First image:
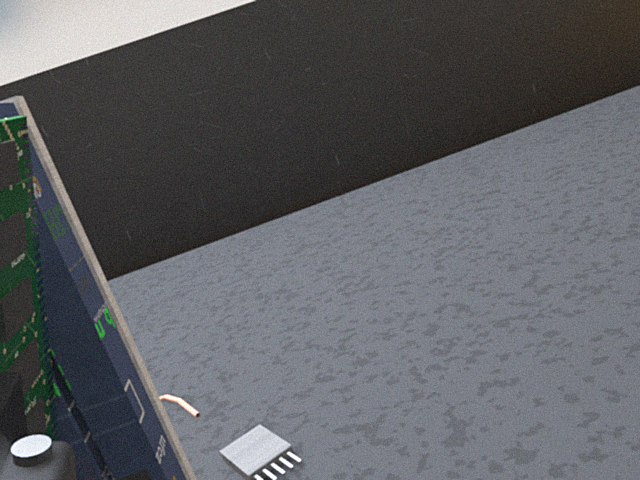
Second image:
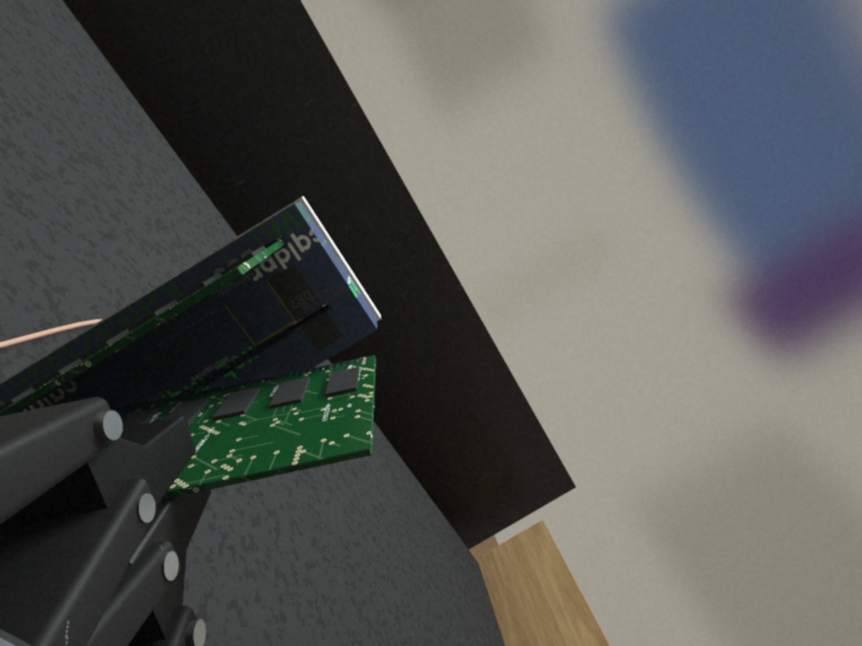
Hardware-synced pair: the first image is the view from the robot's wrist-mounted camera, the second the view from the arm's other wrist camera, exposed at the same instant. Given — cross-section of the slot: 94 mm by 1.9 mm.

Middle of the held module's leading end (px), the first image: (44, 324)
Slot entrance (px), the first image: (44, 352)
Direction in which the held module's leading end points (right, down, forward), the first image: [-0.10, -0.27, 0.96]
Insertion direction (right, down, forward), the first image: [-0.11, -0.24, 0.97]
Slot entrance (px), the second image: (194, 389)
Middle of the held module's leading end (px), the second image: (219, 389)
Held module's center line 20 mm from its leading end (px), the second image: (193, 420)
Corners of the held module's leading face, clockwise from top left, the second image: (66, 418), (366, 356), (368, 361), (68, 423)
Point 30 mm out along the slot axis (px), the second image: (150, 440)
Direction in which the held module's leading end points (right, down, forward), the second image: [-0.10, -0.27, 0.96]
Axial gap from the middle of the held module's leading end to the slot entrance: 1.7 mm
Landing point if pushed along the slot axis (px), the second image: (221, 387)
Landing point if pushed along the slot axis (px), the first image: (46, 321)
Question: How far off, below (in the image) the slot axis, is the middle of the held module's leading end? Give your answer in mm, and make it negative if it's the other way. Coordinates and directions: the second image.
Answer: -0.2
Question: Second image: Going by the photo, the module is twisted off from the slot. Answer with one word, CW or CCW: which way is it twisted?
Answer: CW
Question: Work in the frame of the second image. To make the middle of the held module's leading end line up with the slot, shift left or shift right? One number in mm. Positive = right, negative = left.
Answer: -7.7
